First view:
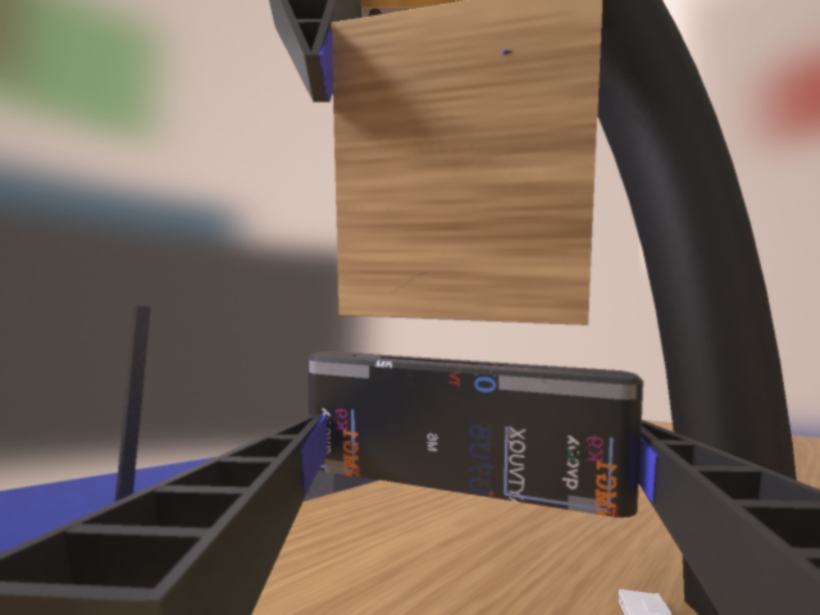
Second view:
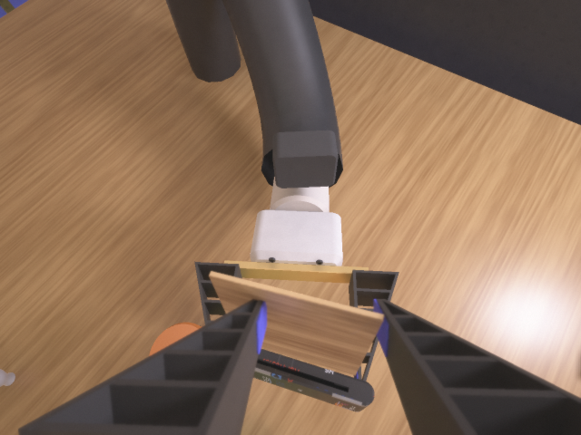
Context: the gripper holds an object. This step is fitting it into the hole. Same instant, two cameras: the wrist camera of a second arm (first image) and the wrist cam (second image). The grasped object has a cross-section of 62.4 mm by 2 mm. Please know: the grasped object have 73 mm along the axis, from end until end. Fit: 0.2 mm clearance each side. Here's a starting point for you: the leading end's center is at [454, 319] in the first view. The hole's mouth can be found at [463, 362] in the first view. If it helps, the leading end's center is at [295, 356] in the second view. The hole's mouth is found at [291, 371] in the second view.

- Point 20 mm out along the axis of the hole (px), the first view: [464, 286]
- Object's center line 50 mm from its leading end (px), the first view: [455, 109]
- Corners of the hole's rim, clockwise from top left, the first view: [352, 356], [356, 354], [590, 370], [590, 372]
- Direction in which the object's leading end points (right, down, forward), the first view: [0.01, 0.99, 0.13]
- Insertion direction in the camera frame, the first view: [0.00, 1.00, 0.08]
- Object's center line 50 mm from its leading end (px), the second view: [293, 319]
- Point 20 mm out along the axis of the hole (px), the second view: [289, 363]
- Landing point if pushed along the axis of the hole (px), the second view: [296, 361]
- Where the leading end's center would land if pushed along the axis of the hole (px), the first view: [453, 366]
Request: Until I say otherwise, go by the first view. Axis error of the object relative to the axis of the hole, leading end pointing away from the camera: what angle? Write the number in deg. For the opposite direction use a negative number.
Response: 3
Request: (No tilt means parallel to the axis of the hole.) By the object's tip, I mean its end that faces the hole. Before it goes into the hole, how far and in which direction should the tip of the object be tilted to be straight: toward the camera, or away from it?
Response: 3° toward the camera
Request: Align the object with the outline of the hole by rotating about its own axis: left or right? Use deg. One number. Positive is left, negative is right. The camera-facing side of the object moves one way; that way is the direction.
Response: 1
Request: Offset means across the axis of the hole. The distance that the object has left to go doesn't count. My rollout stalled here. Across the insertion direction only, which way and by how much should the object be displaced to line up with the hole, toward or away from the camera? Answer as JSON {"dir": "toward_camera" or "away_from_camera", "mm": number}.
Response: {"dir": "away_from_camera", "mm": 5.3}
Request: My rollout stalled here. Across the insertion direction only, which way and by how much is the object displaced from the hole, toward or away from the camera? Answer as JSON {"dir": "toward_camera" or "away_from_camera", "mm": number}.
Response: {"dir": "toward_camera", "mm": 5.3}
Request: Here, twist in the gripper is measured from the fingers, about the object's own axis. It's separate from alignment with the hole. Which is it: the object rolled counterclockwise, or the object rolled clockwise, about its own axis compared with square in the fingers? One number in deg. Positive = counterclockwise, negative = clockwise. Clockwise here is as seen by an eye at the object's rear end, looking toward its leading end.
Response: -14
